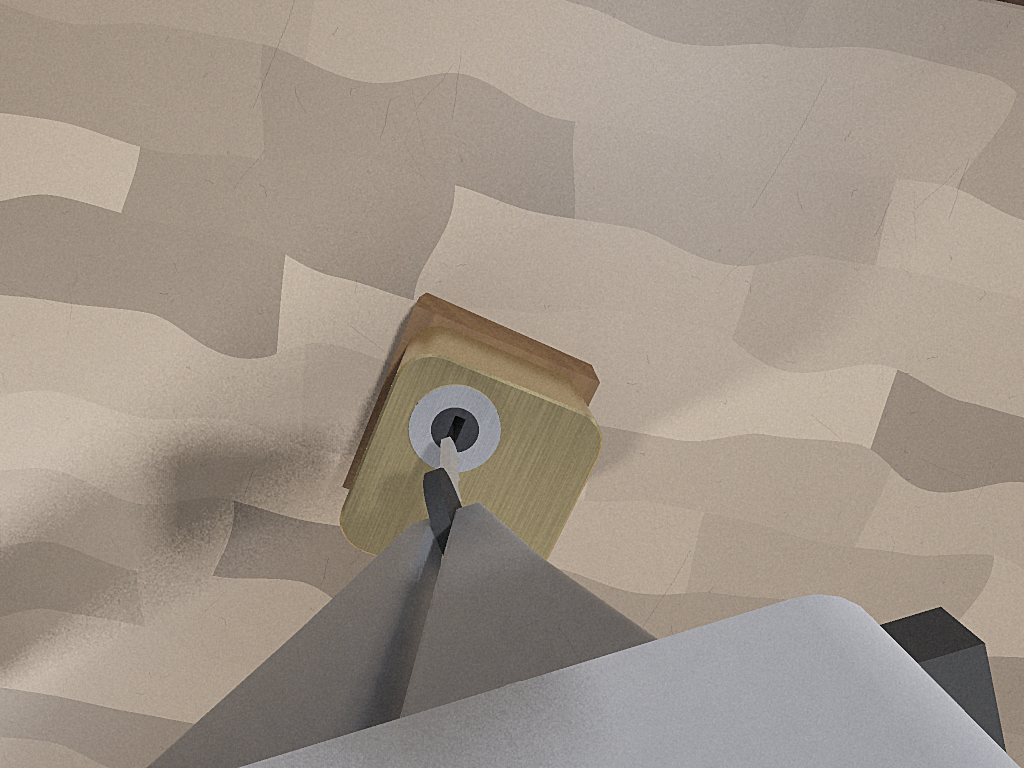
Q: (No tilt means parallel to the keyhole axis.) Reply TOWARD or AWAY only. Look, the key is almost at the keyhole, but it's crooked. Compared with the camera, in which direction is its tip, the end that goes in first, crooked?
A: AWAY

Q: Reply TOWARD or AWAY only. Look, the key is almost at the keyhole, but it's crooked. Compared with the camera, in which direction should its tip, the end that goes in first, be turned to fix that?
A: TOWARD

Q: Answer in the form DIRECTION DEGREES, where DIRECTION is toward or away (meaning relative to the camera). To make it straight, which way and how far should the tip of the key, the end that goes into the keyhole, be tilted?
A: toward 2

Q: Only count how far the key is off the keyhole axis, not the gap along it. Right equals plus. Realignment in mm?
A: 1 mm

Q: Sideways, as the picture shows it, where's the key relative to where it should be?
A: Too far left

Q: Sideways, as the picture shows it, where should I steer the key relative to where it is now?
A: Further right

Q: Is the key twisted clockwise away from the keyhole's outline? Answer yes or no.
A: No

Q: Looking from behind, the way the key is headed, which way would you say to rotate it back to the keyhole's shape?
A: Clockwise.

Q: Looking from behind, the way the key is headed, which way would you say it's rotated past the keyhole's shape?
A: Counterclockwise.
